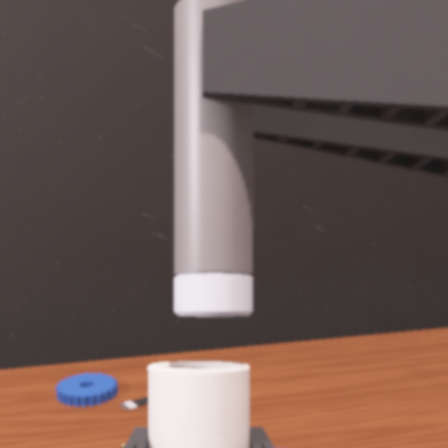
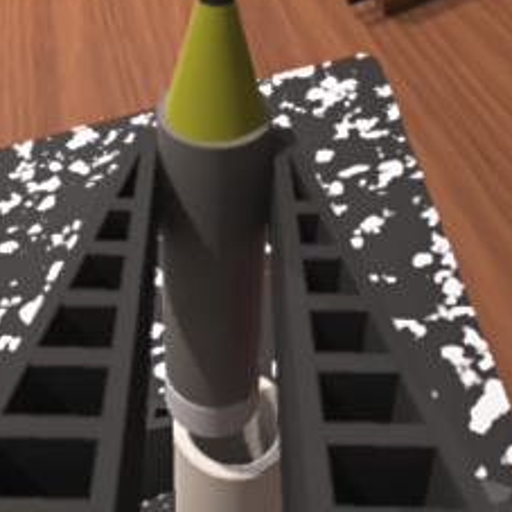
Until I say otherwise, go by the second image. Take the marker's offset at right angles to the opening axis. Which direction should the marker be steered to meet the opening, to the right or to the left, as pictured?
It should be steered to the right.

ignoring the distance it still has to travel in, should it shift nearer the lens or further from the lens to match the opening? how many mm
further from the lens, 3.4 mm

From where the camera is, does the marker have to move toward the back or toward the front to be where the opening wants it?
back

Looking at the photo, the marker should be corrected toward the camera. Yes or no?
No
